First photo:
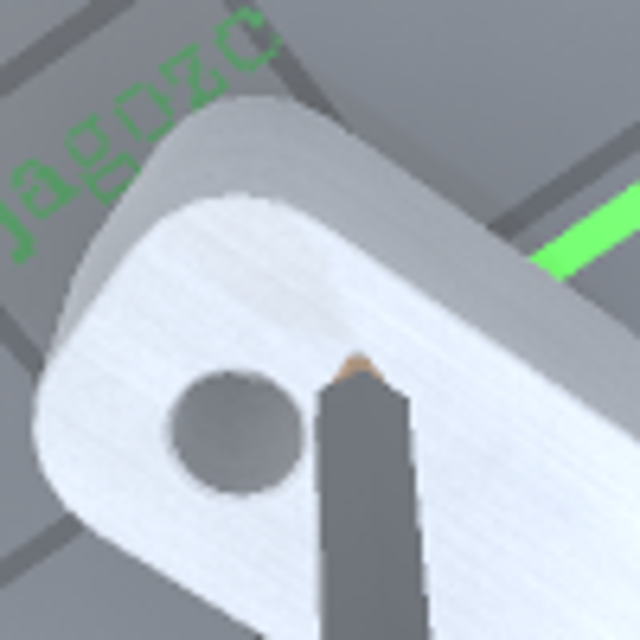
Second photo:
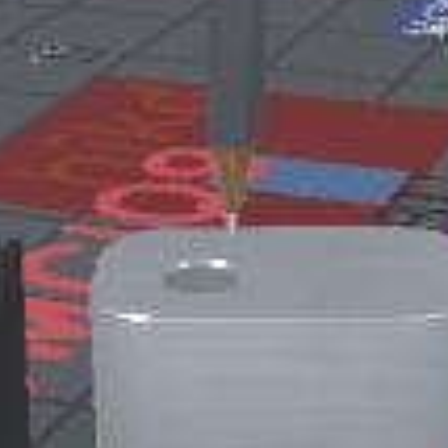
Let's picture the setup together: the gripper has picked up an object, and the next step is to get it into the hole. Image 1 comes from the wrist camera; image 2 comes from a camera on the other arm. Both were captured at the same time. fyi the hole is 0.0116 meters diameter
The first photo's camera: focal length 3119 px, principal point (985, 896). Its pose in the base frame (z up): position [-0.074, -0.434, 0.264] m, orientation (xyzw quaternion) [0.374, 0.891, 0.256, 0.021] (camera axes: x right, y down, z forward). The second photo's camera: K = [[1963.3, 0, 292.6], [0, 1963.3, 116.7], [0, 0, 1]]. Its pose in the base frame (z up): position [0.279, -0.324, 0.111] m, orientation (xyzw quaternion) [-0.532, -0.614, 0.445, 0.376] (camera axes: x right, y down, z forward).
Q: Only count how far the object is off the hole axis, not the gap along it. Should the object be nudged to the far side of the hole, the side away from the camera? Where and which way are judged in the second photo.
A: No
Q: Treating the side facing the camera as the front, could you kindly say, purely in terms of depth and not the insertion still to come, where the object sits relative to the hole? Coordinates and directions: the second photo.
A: Behind it
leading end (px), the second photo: (230, 233)
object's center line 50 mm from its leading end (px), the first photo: (371, 587)
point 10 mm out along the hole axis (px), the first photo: (231, 476)
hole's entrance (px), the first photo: (237, 436)
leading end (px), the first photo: (356, 352)
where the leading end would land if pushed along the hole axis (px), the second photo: (230, 243)
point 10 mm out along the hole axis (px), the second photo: (199, 215)
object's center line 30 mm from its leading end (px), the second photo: (236, 51)
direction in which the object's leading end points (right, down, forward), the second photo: [-0.04, 0.95, 0.32]
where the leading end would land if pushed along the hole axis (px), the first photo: (357, 346)
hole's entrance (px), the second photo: (201, 276)
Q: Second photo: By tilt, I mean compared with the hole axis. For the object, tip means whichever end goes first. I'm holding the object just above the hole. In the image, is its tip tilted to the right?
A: No
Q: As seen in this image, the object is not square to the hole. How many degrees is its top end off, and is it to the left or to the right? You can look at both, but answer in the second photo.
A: 3 degrees, to the right
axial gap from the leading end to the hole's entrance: 1.7 mm
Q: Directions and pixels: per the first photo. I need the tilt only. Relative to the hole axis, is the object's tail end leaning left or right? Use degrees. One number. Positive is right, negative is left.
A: 3
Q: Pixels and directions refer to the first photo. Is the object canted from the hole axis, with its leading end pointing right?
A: no
